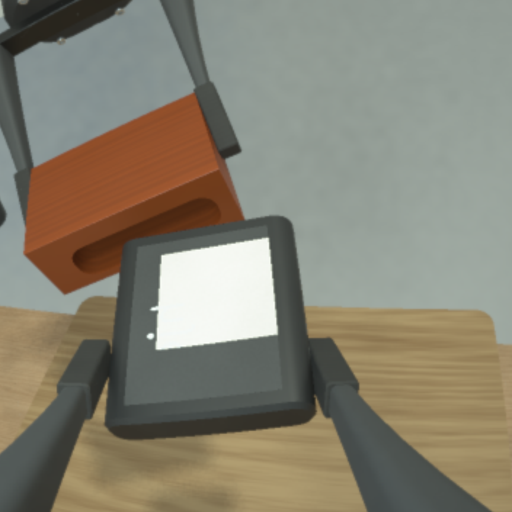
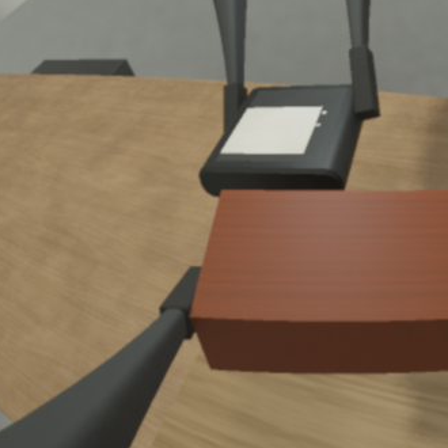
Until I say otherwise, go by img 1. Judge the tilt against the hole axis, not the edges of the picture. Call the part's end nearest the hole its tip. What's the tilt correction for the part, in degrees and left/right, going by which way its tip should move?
10.1° left
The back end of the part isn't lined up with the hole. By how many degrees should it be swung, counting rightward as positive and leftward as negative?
+10.1°
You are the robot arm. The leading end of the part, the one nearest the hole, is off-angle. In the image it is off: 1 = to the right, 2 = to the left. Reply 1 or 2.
1
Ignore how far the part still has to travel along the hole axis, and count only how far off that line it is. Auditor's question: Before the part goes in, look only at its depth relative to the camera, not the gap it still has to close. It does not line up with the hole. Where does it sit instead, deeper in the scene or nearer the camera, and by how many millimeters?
Nearer the camera, 11 mm
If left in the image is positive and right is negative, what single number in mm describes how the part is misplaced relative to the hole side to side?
-20 mm
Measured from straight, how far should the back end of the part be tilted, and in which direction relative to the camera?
2.9°, toward the camera
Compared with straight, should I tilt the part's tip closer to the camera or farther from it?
Farther from the camera.
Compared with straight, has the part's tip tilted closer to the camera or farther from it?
Closer to the camera.
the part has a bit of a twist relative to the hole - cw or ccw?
cw
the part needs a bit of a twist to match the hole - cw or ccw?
ccw
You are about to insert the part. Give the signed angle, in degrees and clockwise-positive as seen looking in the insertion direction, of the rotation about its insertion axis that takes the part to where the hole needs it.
-7.1°
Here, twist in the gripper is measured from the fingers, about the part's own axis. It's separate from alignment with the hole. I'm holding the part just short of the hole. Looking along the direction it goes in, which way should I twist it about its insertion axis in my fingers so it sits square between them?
Clockwise
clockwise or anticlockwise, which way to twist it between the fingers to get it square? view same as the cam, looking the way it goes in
clockwise
